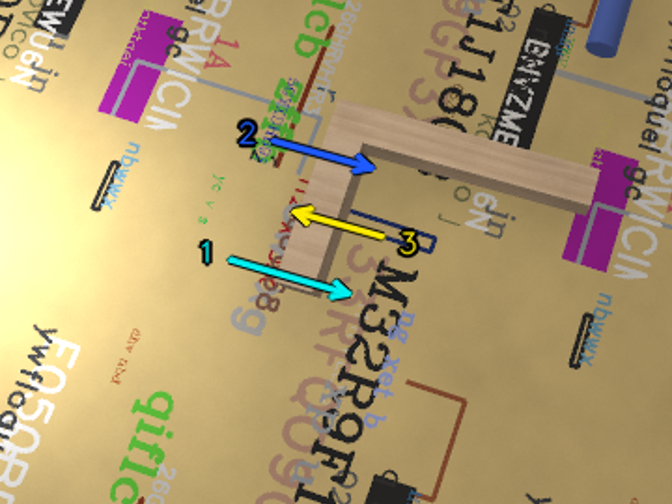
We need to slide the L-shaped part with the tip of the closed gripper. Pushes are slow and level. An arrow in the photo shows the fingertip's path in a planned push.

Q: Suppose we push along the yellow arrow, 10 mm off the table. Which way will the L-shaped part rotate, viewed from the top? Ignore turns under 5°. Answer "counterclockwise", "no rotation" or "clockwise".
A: clockwise
